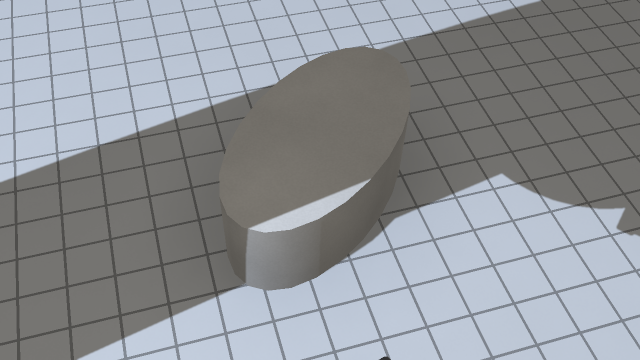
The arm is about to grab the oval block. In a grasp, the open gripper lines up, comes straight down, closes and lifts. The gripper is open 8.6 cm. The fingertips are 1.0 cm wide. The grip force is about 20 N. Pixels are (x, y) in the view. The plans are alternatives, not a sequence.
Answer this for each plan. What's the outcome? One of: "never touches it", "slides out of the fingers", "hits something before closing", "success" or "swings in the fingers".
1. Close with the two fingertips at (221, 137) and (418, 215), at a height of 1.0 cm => success
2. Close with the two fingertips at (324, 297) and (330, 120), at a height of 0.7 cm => hits something before closing
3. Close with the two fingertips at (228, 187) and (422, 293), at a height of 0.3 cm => success
